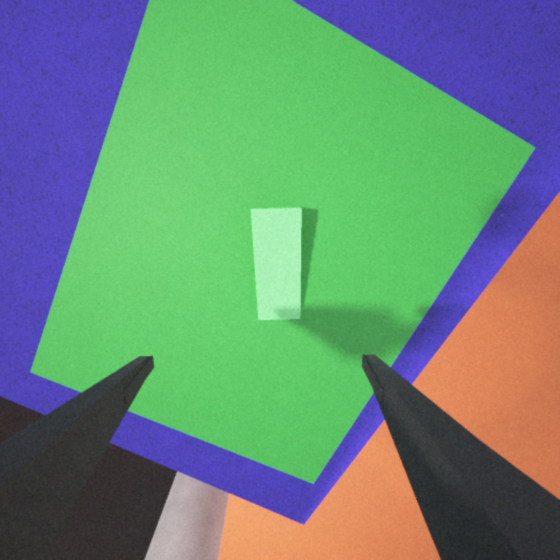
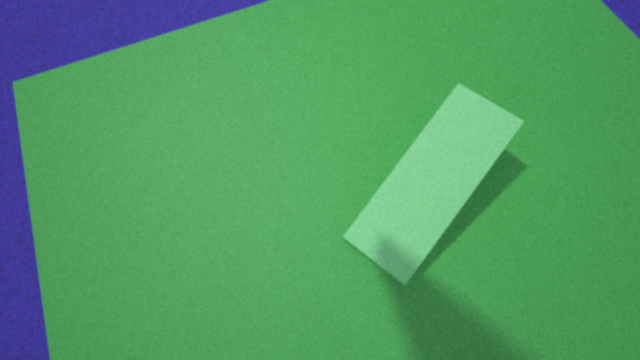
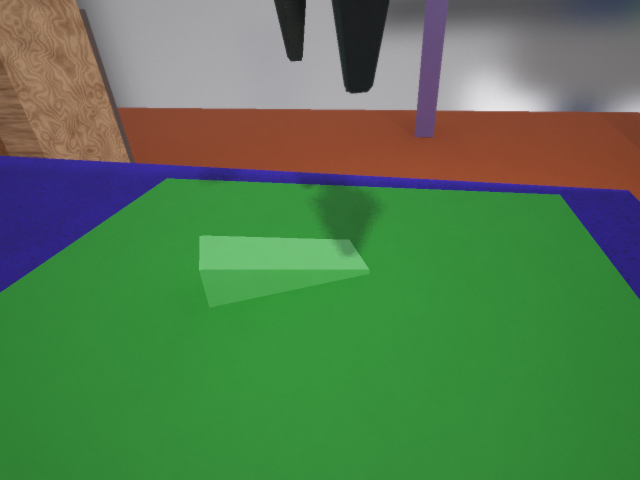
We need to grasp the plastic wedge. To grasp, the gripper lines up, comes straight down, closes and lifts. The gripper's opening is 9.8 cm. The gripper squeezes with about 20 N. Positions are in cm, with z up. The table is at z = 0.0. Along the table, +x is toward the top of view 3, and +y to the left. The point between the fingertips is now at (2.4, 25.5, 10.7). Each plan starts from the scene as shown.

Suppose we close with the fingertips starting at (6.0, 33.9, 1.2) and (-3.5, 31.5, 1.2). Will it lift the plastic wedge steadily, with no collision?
No

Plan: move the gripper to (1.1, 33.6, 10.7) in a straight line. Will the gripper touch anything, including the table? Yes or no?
No

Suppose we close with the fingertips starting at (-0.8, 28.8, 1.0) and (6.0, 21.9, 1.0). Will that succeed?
No.

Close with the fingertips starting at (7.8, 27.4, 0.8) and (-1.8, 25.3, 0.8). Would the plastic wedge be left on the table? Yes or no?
No

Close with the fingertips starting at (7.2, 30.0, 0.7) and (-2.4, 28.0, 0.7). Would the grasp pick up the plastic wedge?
Yes

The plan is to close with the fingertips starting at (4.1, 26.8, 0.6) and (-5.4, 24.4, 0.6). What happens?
A finger hits the plastic wedge on the way in.

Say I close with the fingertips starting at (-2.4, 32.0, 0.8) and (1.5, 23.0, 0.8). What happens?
The fingers miss it, and close on air.

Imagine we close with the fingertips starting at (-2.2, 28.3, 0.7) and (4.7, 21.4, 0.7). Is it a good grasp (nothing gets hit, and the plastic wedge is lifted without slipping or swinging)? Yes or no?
No

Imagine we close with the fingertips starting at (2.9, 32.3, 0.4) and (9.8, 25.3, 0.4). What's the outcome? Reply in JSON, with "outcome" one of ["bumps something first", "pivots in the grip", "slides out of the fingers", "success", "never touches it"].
{"outcome": "bumps something first"}

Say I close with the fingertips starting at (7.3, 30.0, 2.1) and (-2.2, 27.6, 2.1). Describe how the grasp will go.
The fingers miss it, and close on air.

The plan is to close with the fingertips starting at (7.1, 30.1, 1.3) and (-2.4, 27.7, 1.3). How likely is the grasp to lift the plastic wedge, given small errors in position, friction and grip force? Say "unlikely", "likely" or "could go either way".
likely

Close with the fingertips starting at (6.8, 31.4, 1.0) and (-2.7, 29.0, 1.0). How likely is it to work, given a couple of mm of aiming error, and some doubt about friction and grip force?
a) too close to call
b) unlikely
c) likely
c

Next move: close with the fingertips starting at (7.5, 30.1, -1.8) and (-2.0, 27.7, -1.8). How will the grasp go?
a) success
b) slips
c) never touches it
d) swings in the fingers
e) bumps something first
e
